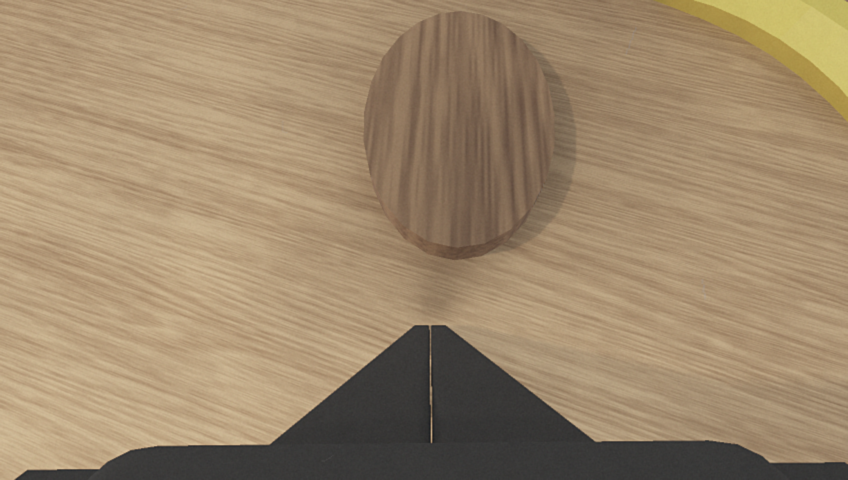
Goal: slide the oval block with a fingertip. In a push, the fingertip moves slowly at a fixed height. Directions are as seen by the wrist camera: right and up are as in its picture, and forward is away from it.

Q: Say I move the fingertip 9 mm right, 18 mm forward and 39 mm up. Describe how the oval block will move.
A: It slides along with almost no turn.
